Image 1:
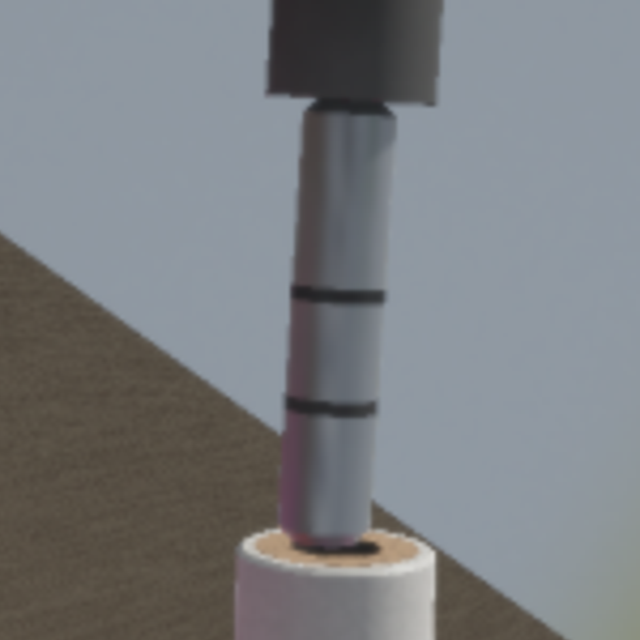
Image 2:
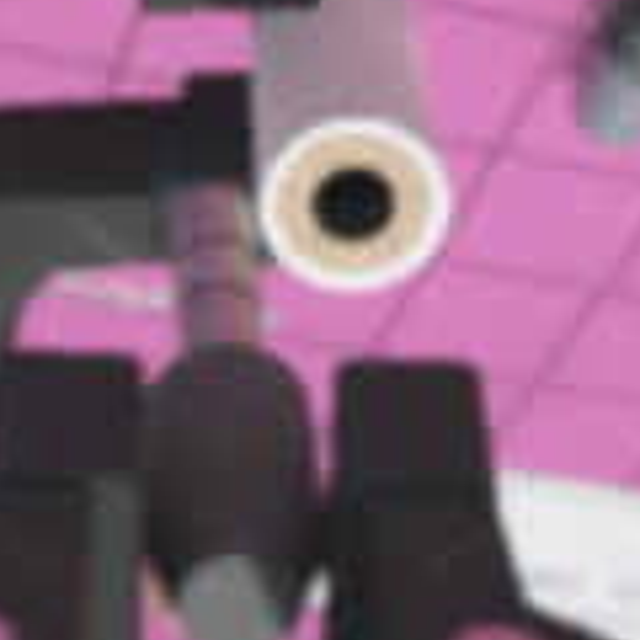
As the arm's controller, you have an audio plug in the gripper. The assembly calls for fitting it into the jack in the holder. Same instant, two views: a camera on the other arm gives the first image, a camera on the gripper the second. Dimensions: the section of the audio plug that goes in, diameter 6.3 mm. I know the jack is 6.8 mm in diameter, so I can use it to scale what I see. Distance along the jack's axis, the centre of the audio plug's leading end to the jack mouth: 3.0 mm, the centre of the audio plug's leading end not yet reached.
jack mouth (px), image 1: [336, 547]
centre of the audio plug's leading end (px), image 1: [322, 540]
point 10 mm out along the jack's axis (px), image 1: [341, 413]
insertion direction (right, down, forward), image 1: [-0.04, 0.98, 0.19]
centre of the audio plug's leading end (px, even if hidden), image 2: [212, 218]
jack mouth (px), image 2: [353, 204]
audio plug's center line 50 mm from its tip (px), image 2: [239, 585]
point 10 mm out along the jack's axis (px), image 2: [360, 260]
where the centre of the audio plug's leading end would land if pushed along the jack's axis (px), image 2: [212, 202]
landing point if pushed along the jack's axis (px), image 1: [321, 582]
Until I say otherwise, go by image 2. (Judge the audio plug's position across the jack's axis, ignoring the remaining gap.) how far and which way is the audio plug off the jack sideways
10.9 mm left
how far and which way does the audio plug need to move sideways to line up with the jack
10.9 mm right
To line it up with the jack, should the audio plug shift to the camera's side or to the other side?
the other side
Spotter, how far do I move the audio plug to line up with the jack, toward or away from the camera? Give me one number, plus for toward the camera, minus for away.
-1.0 mm
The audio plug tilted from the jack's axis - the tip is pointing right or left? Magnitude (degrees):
left, 1 degree
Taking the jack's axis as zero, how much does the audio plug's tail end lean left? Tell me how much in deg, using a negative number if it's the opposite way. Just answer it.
-1
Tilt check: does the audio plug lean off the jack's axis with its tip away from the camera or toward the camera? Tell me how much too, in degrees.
toward, 1 degree
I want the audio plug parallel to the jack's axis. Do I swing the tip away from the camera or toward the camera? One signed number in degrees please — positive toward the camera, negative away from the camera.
-1
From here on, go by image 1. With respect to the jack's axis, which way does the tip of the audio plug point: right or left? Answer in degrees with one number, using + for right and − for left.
-1
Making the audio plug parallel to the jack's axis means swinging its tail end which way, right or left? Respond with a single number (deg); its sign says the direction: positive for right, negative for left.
-1
